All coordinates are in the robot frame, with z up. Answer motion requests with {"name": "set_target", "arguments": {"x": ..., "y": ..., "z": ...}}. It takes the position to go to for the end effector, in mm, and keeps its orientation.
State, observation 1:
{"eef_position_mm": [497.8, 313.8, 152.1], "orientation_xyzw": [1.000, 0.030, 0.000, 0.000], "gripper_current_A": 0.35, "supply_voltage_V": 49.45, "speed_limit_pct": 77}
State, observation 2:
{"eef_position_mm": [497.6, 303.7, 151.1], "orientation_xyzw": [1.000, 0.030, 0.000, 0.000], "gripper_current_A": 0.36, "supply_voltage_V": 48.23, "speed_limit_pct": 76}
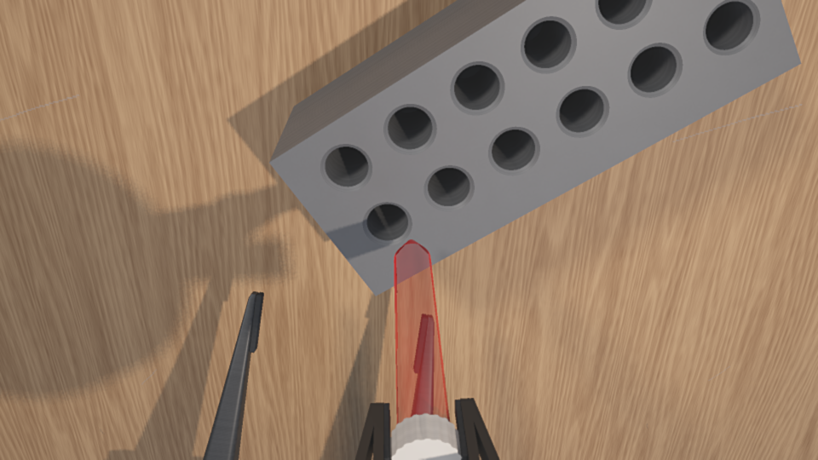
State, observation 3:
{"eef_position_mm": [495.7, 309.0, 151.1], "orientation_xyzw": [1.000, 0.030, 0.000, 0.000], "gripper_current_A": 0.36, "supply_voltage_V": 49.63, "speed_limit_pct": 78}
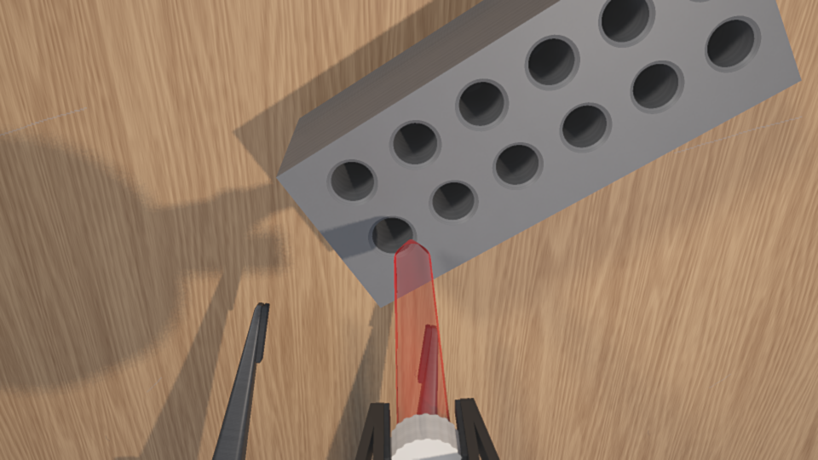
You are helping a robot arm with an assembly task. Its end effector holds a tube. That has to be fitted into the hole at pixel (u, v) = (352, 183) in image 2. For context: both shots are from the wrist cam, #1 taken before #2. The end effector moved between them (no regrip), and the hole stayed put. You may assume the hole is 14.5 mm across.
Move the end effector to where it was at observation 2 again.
{"name": "set_target", "arguments": {"x": 497.6, "y": 303.7, "z": 151.1}}
